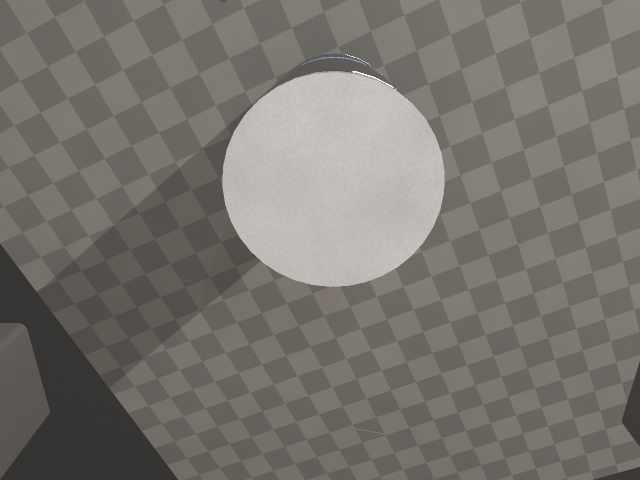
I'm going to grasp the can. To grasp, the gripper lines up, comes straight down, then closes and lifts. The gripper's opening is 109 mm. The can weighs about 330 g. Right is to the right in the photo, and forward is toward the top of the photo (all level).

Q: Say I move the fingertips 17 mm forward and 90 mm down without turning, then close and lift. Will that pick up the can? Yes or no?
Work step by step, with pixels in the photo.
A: Open fingertips: [175, 162] and [497, 163]
Their height above the table: 99 mm
Way in: clear.
The fingers overlap it by 23 mm from their tips.
Width at the pads: 65 mm
Once gripped, the pads press on it head-on.
Weight: about 330 g
Center of mass: [333, 145], 2 mm horizontally from the middle of where it's gripped
The pads can hold that.
Answer: Yes
